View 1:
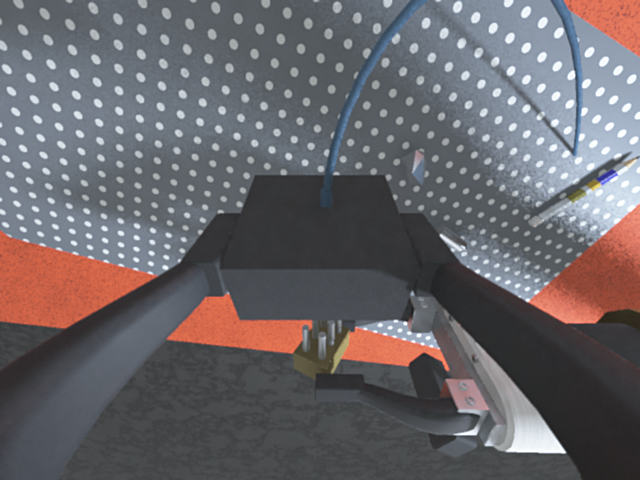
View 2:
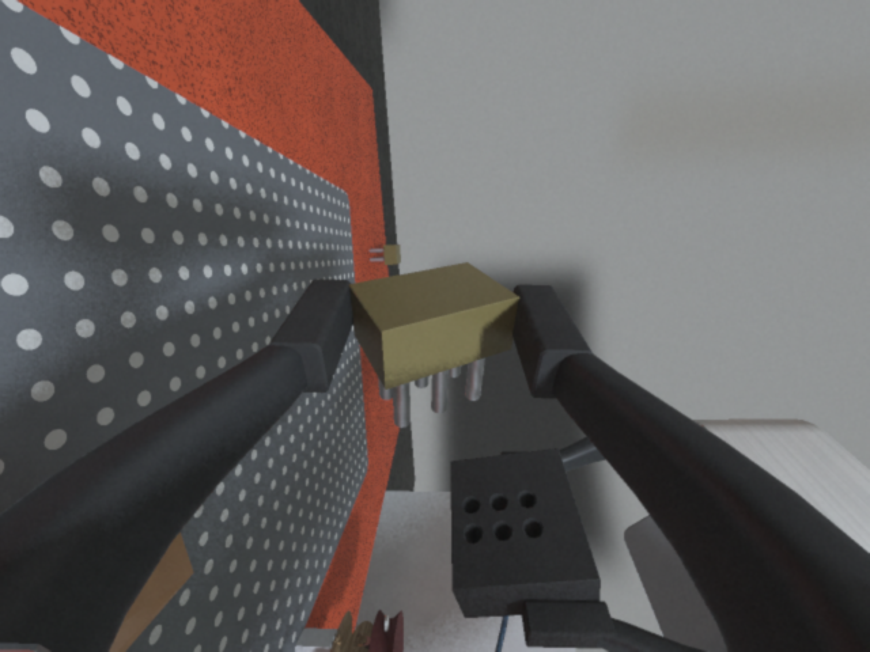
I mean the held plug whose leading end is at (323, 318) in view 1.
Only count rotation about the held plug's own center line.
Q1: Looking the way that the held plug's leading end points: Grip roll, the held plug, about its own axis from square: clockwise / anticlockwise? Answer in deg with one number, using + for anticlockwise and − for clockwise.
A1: 28

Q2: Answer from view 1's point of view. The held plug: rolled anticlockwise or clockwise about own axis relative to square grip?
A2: clockwise
